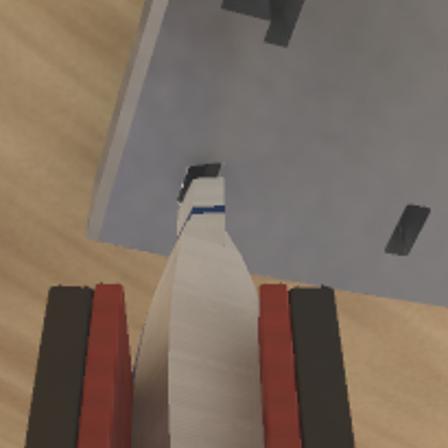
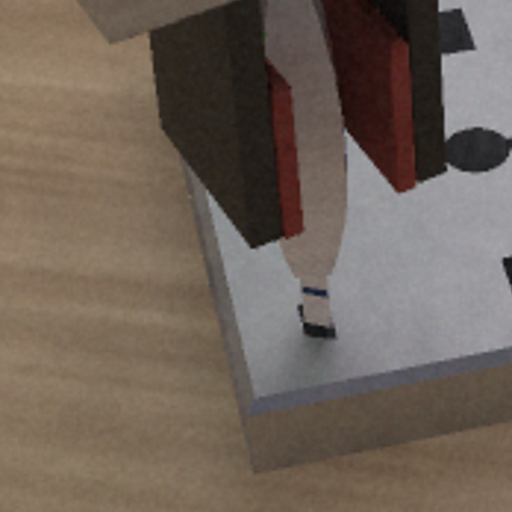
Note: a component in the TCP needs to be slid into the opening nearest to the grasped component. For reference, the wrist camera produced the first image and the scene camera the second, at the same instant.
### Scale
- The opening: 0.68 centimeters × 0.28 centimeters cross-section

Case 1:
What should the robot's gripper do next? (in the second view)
Twist the component 5° counterclockwise, as seen from its rear end. Then slide it straight in.
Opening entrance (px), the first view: (197, 188)
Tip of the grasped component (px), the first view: (198, 197)
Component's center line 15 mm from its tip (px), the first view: (197, 317)
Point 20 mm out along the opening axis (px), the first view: (195, 350)
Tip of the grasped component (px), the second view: (315, 307)
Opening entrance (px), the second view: (315, 317)
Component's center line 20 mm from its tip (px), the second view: (302, 153)
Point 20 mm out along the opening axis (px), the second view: (302, 164)
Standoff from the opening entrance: 1.4 mm
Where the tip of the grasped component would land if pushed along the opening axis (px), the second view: (316, 317)
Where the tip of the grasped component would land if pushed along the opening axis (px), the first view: (198, 188)

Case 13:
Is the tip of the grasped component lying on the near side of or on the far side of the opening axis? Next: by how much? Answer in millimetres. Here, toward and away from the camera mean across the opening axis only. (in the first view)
0.0 mm
